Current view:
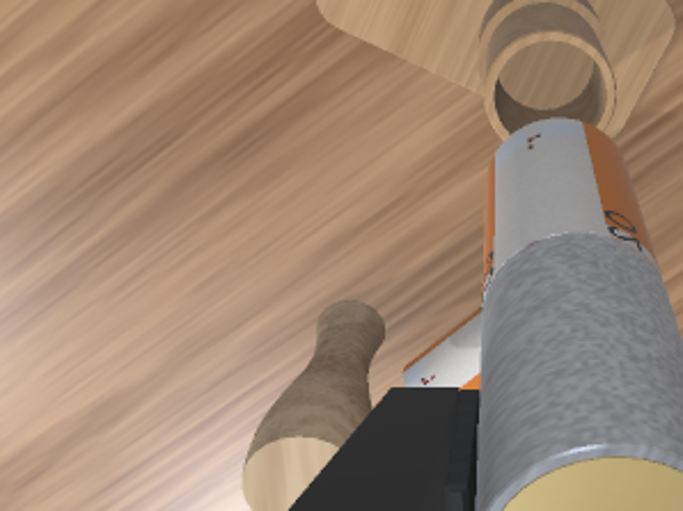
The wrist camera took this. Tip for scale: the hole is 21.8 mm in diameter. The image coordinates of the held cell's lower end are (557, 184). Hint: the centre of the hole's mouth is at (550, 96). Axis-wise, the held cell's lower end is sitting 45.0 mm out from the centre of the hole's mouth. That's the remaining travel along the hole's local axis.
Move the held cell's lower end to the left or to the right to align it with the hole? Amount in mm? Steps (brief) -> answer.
Tip at (557, 184), hole at (550, 96)
Gap along the axis ≈ 45.0 mm
Pushed straight in, it lands at (544, 100)
Its miss has a component of 6.7 px to the left
Scale that way ≈ 5.2 px/mm
Offset = 6.7 / 5.2 = 1.3 mm
Final answer: right, 1.3 mm
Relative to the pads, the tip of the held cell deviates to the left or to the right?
left
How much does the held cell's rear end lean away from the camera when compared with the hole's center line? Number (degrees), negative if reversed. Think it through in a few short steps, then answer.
If it were straight, the held cell would be seen about 21° from end-on
It's seen about 25° from end-on
Its rear end leans 25 - 21 = 4° further from the camera, so its tip points nearer to the camera
Final answer: 4
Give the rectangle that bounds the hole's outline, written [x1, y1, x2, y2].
[494, 40, 606, 150]
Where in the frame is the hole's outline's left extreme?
(495, 106)
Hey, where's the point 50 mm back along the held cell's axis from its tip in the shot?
(586, 394)
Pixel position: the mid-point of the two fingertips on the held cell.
(592, 422)
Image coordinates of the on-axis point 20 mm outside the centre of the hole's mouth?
(556, 128)
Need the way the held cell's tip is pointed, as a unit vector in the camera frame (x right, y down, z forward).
[-0.05, -0.45, 0.89]
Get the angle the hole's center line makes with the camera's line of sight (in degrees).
16 deg
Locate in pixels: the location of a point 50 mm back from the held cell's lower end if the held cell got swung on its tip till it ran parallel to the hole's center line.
(586, 370)
